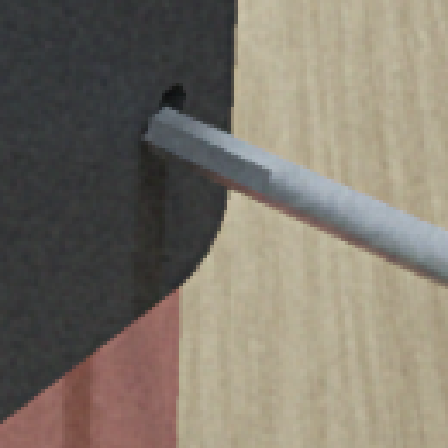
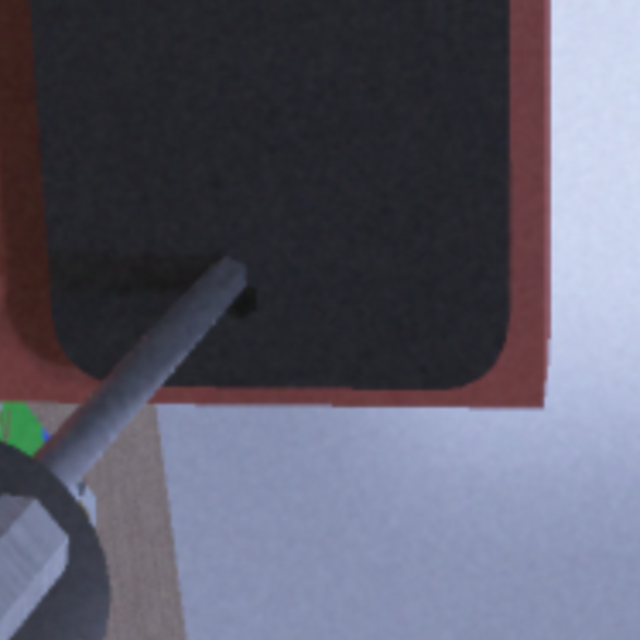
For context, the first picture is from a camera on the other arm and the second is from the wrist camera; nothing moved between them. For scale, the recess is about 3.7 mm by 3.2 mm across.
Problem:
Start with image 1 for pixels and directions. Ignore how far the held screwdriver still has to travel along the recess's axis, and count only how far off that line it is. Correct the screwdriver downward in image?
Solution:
No

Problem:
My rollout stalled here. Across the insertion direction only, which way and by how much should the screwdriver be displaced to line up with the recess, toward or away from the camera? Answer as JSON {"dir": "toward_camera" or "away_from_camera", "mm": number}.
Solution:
{"dir": "away_from_camera", "mm": 1}

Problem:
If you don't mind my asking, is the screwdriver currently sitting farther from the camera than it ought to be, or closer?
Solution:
closer

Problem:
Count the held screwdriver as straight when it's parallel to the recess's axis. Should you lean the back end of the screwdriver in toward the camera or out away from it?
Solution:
toward

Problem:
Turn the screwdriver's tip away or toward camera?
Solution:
away
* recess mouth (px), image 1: (171, 106)
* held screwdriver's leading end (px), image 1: (155, 128)
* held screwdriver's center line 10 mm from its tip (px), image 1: (277, 183)
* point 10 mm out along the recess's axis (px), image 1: (289, 155)
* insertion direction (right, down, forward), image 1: [-0.75, -0.29, 0.60]
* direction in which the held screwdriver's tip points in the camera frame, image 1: [-0.78, -0.33, 0.54]
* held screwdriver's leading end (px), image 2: (229, 275)
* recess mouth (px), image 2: (238, 299)
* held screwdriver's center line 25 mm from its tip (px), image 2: (167, 344)
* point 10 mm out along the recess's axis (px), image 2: (222, 320)
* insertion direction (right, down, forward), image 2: [0.00, -0.40, 0.92]
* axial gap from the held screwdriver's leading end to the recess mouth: 0 mm
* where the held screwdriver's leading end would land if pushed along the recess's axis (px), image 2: (229, 274)
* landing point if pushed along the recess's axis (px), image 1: (152, 126)

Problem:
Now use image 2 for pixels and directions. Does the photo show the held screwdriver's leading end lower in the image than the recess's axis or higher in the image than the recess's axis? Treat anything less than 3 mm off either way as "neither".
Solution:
neither

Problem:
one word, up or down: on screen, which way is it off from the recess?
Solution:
up
